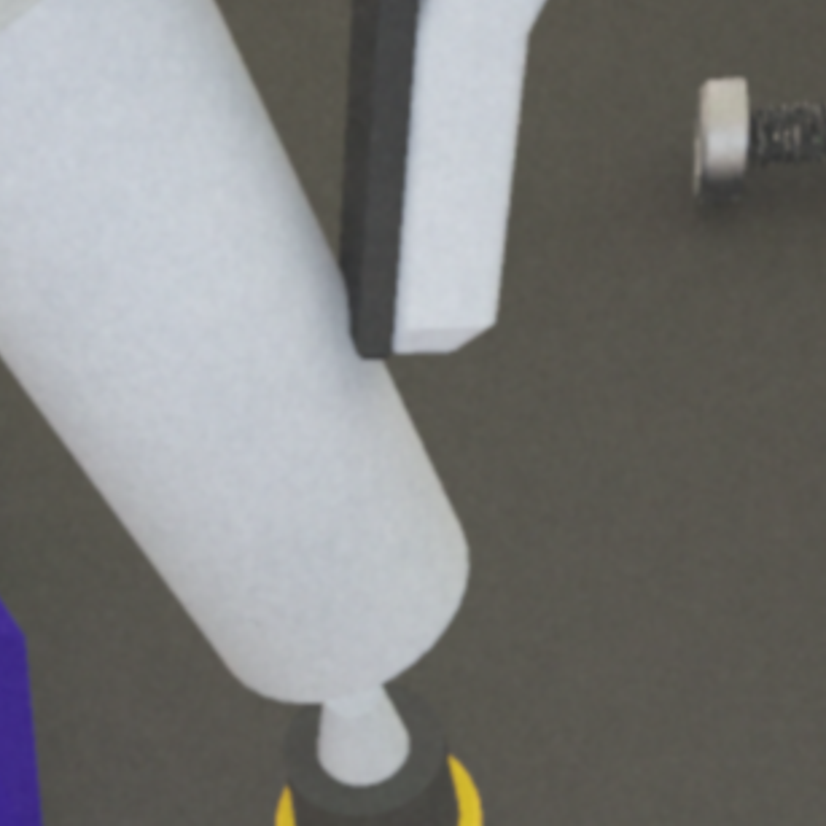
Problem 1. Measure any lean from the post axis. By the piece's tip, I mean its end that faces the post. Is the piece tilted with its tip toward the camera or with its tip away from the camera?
It's tilted 3° with its tip toward the camera.

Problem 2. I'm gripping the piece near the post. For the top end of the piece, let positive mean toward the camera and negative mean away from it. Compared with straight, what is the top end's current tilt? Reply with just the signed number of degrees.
-3

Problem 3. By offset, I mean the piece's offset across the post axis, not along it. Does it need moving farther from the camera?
No.

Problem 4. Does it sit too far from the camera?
Yes.

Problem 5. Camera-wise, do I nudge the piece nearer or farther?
nearer

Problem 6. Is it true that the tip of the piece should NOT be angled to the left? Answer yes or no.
no

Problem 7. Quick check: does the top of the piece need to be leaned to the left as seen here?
No.
